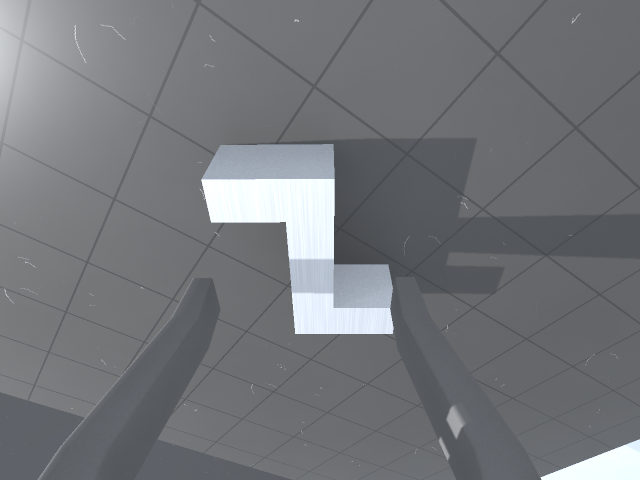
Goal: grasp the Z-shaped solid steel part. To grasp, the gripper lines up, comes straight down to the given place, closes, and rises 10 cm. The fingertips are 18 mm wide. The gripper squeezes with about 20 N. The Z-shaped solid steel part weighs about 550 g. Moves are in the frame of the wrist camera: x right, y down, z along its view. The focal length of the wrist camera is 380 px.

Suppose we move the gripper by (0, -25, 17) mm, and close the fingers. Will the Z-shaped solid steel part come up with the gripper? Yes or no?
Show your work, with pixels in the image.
Open fingertips: (228, 231) and (385, 230)
Their height above the table: 12 mm
Way in: clear.
The fingers overlap it by 18 mm from their tips.
Width at the pads: 17 mm
Once gripped, the pads press on it head-on.
Weight: about 550 g
Center of mass: (312, 246), 6 mm horizontally from the middle of where it's gripped
The pads can hold that.
Answer: Yes
